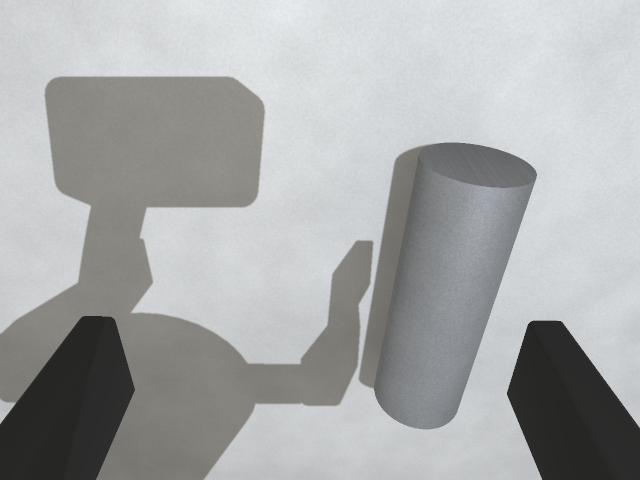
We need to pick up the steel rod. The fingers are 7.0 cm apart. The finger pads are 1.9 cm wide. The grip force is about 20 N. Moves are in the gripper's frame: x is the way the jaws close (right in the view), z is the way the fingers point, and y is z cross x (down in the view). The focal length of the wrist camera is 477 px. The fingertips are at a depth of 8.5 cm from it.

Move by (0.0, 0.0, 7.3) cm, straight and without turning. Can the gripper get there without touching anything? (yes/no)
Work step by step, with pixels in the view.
Path of the gripper's tip: (320, 358) to (322, 185)
Height above the table: 8.9 cm to 1.6 cm
After 5.7 cm, a finger hits the steel rod at (463, 238).
Answer: no

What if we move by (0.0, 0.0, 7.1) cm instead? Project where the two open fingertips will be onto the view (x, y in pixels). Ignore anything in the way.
(208, 187) and (436, 189)

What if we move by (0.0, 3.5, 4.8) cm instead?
(206, 324) and (436, 327)
